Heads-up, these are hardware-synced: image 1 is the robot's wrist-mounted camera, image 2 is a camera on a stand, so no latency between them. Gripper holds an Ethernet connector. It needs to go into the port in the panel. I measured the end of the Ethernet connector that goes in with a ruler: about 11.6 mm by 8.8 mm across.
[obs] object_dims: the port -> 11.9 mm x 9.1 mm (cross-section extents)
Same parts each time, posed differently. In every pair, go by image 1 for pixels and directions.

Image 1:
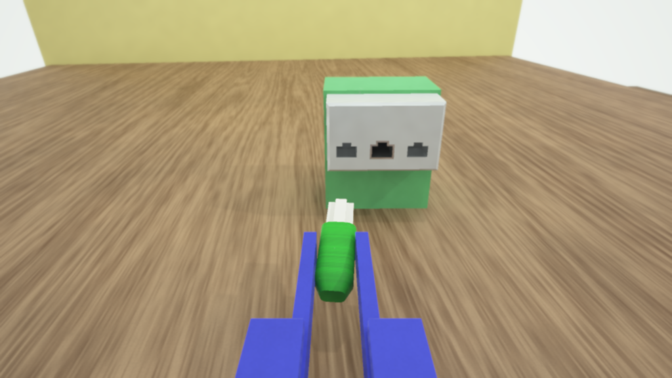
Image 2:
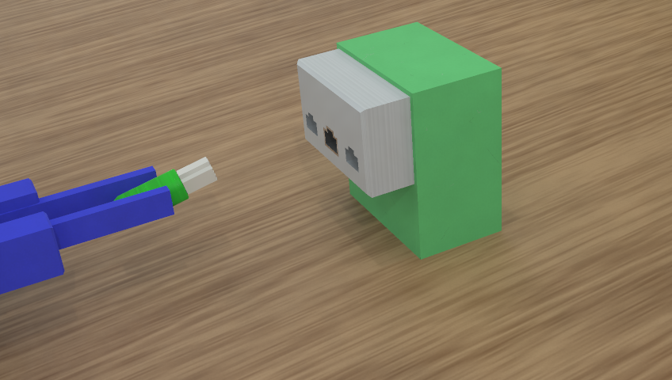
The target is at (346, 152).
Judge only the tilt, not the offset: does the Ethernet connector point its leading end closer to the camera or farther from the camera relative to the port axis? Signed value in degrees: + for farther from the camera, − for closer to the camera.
-14

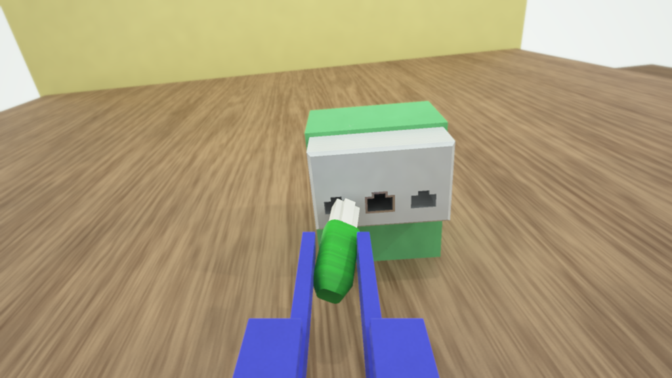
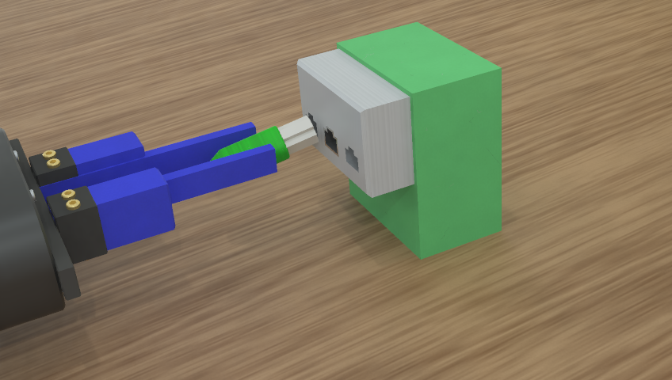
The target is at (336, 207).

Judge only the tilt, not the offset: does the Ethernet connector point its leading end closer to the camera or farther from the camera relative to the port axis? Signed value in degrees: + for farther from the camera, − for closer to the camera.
-14

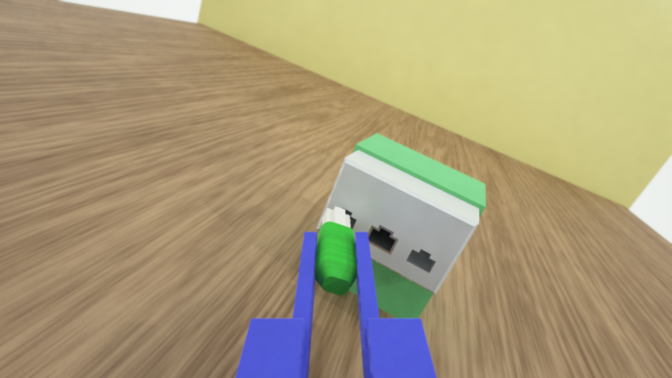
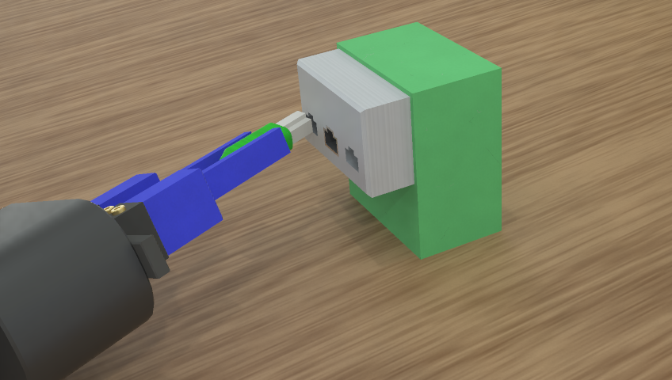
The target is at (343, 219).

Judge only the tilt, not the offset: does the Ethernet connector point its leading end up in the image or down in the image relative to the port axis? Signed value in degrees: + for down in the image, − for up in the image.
-10

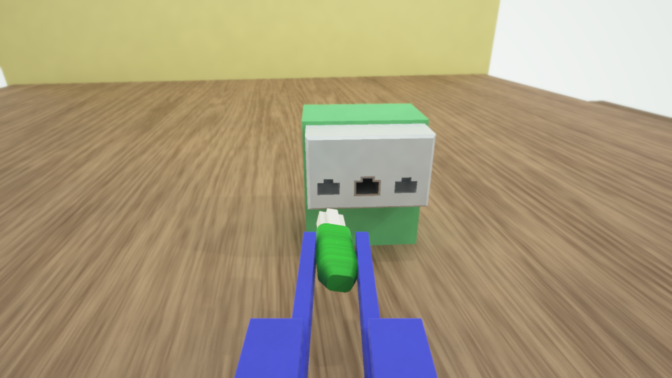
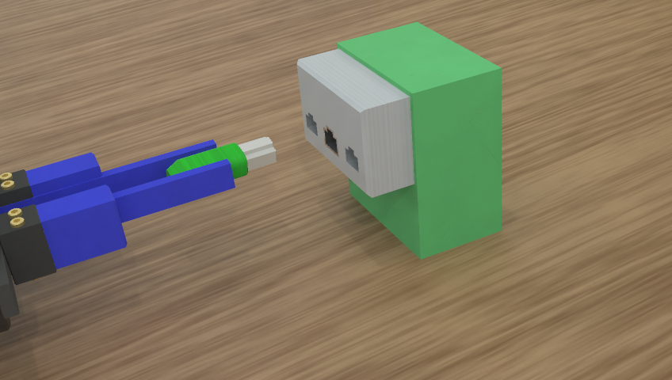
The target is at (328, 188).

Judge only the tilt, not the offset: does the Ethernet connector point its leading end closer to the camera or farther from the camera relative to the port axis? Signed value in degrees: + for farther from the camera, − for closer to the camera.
0
